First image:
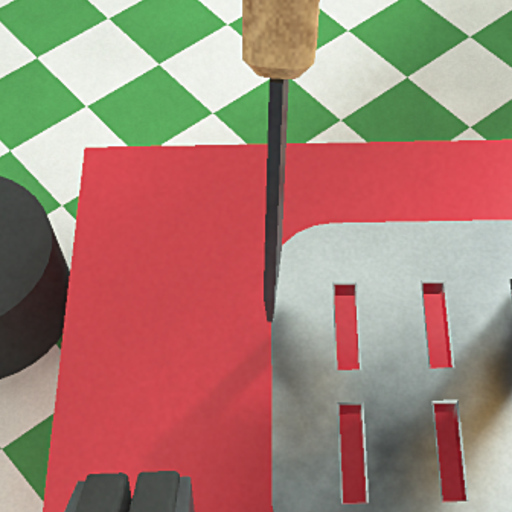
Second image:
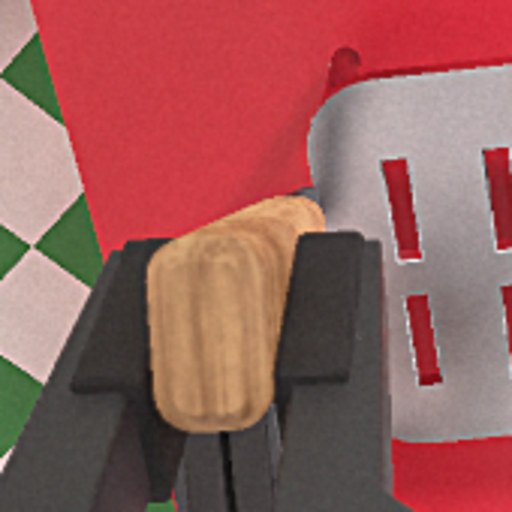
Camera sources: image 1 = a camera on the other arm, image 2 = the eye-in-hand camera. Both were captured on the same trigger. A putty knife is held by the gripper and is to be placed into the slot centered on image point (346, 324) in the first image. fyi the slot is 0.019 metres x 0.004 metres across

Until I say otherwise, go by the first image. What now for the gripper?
Swing the putty knife's back end 3° left and 23° to the near side, pivoting on its leading end. Roll it 5° counterclockwise, as seen from its back end. Shift the putty knife 13.9 mm right. Then slide it straight in.

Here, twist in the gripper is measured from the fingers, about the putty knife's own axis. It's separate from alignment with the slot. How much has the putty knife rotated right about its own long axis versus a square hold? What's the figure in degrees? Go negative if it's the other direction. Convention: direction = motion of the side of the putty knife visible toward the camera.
0

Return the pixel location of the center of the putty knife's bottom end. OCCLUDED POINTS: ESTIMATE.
[271, 311]

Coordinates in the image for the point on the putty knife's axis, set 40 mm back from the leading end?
[279, 81]

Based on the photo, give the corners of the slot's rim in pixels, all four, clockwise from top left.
[334, 283], [355, 283], [359, 368], [337, 368]

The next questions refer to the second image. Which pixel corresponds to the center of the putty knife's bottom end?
[318, 234]

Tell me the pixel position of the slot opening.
[402, 211]

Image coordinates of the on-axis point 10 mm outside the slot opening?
[399, 239]

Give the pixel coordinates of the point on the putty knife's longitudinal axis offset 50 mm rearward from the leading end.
[283, 266]

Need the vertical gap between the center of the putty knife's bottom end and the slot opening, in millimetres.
4.8 mm

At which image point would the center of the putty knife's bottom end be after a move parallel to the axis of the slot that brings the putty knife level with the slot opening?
[321, 221]

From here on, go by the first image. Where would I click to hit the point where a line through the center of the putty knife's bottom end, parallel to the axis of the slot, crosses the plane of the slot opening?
[272, 326]
